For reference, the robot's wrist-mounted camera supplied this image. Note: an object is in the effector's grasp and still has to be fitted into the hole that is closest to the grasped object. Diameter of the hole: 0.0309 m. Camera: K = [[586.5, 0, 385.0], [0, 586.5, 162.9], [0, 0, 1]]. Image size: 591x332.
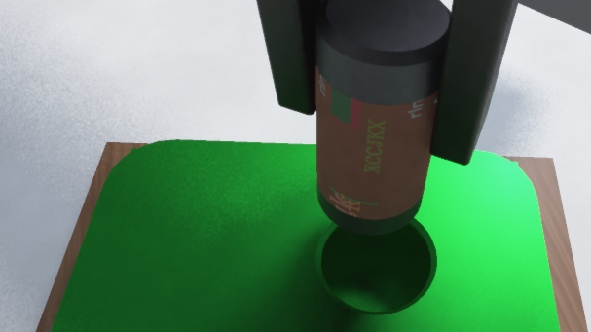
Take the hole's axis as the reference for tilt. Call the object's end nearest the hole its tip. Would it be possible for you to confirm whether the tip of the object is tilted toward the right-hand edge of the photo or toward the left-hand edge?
It is tilted toward the left-hand edge.
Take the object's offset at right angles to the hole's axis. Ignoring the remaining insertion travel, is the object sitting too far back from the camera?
Yes.
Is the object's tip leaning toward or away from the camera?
It's leaning toward the camera.
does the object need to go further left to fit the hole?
no
